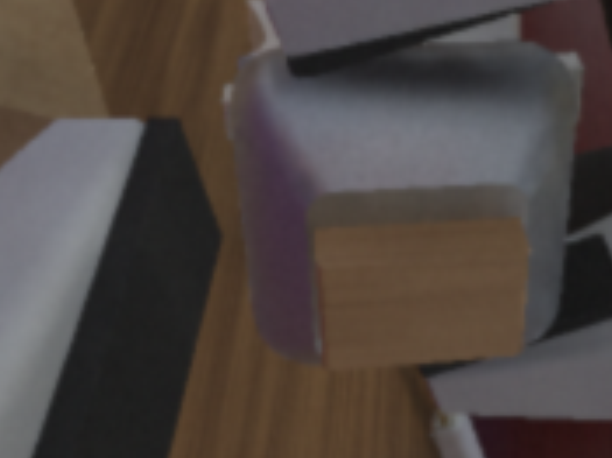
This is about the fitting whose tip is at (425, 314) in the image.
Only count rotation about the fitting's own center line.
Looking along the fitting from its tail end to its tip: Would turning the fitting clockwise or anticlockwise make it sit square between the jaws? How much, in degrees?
17 deg clockwise

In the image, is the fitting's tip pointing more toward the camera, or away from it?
Toward
